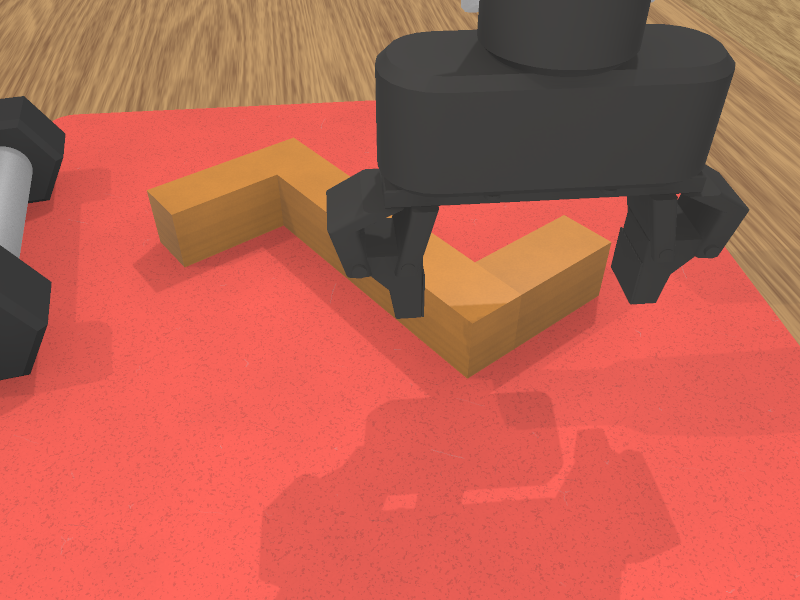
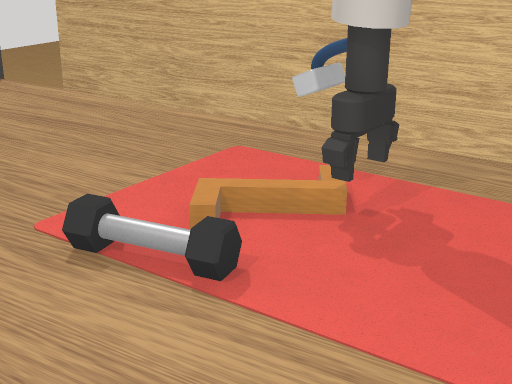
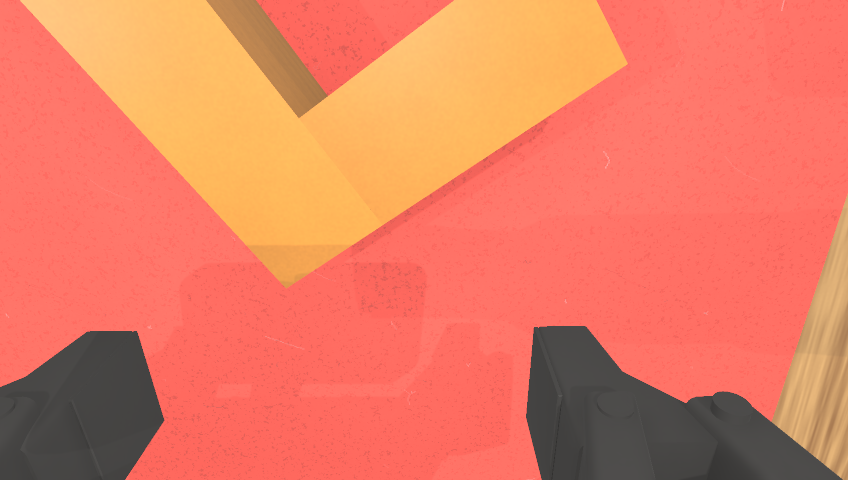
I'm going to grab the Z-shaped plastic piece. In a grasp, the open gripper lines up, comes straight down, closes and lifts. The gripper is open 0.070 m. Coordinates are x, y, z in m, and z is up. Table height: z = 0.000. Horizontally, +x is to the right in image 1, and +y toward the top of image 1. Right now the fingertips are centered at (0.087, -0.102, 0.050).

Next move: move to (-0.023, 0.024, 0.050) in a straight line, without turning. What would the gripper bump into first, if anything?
Nothing
